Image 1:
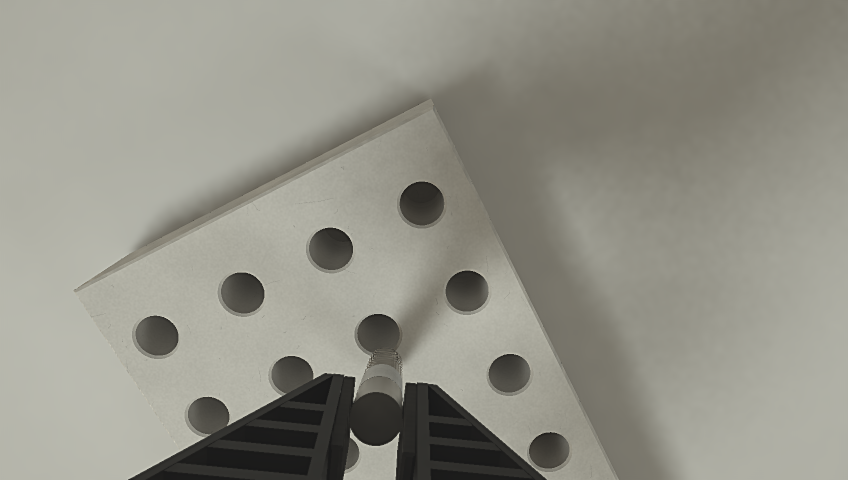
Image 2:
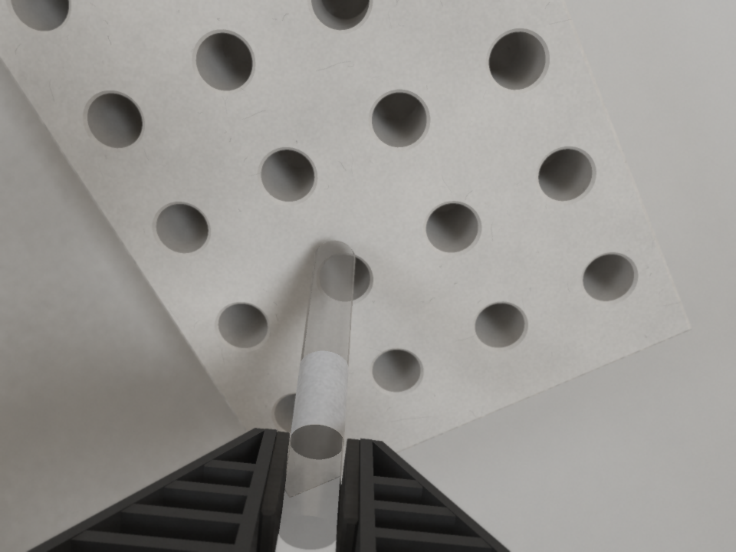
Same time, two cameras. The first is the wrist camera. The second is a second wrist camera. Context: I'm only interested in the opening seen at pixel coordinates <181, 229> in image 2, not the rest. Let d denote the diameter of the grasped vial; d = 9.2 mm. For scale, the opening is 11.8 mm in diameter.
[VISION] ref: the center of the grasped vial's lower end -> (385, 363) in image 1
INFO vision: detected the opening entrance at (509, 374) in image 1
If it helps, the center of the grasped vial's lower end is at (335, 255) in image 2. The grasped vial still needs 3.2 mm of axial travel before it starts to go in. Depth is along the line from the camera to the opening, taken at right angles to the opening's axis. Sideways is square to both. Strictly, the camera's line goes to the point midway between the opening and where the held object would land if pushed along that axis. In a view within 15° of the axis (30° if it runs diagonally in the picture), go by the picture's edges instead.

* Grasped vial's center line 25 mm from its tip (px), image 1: (383, 377)
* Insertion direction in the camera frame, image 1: [-0.01, -0.24, 0.97]

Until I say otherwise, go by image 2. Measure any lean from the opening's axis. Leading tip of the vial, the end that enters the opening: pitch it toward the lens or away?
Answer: Away
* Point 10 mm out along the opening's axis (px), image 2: (171, 244)
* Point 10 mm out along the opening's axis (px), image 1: (514, 390)
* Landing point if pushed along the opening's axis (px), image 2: (335, 250)
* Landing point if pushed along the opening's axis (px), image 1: (385, 358)
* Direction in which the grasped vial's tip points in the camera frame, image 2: [0.03, -0.63, 0.78]

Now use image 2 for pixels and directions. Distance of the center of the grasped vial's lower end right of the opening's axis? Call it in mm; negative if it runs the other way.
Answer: 33.8

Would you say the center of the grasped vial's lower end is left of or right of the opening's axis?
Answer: Right

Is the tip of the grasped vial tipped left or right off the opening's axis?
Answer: Left

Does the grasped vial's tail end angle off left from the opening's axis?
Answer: No
